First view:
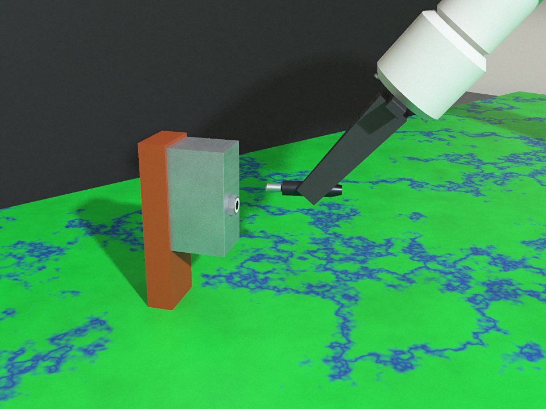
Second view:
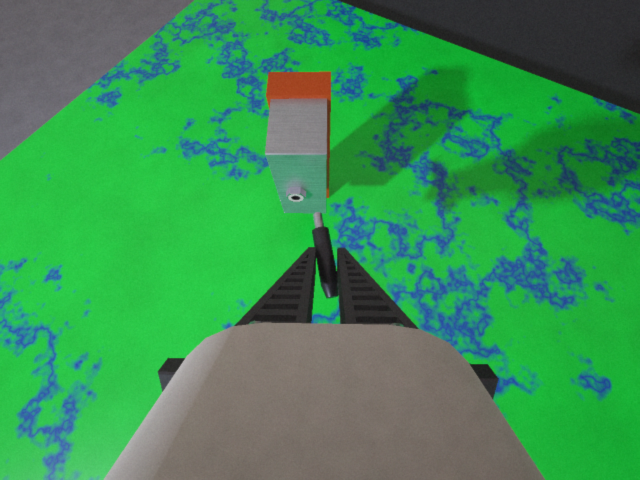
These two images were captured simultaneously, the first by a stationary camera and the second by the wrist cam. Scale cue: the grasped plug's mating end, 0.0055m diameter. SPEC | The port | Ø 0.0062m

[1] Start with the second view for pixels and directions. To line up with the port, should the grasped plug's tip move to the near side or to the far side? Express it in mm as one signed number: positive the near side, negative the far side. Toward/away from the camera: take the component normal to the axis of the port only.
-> -10.6
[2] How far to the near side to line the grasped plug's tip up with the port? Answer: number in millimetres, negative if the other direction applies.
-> -10.6
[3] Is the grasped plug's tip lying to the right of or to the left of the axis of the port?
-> Right
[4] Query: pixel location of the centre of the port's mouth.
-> (295, 197)
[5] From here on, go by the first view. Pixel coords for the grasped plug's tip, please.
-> (265, 187)
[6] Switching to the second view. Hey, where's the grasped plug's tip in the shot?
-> (317, 213)
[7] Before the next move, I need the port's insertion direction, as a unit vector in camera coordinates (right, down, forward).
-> [0.02, -0.94, 0.34]
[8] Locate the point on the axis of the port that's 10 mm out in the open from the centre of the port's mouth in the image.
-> (295, 211)
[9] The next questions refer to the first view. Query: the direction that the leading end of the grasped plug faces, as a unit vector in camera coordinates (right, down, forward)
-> [-1.00, -0.04, 0.06]
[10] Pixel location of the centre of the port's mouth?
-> (237, 205)
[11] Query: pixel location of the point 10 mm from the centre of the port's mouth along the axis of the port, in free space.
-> (251, 206)
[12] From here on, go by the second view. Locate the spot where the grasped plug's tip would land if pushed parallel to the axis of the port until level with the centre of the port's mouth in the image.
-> (317, 190)
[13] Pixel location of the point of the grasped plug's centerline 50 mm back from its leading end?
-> (332, 296)
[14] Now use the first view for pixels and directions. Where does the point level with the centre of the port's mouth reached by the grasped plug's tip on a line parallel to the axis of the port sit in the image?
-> (243, 185)
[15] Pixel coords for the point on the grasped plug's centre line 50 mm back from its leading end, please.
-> (341, 190)
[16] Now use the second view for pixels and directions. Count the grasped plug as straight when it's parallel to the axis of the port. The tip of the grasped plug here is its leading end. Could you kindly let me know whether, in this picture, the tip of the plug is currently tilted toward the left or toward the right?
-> The tip is tilted toward the left.
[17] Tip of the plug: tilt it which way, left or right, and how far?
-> 10° to the right
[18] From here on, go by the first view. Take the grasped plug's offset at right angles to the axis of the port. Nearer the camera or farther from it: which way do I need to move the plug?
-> Nearer the camera.
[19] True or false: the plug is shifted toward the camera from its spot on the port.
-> False
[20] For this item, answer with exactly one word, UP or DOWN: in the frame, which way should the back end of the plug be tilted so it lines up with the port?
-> DOWN
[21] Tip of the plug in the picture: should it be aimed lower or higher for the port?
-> higher
